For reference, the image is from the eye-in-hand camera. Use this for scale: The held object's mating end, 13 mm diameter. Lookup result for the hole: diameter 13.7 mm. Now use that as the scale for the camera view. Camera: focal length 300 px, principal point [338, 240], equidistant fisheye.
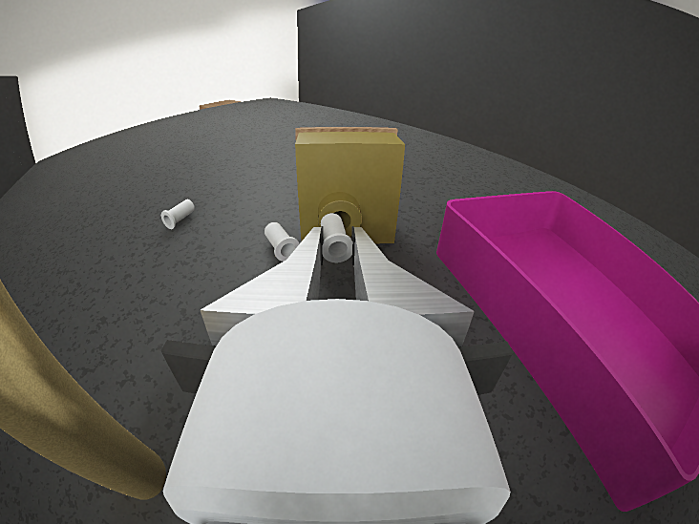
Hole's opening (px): [340, 220]
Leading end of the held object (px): [331, 222]
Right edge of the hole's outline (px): [351, 219]
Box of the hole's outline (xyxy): [329, 211, 351, 230]
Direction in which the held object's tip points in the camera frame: [-0.15, -0.54, 0.83]
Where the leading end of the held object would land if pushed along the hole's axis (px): [331, 220]
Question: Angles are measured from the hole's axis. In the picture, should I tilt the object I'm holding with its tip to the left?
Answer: No
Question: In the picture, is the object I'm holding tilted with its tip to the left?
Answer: Yes
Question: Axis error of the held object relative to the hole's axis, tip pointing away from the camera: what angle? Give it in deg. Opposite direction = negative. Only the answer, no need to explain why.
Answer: 0
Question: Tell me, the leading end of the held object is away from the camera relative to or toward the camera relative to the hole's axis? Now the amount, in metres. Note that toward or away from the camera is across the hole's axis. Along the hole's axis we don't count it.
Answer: Toward, 0.001 m
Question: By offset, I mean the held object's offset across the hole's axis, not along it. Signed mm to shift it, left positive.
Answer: -5 mm
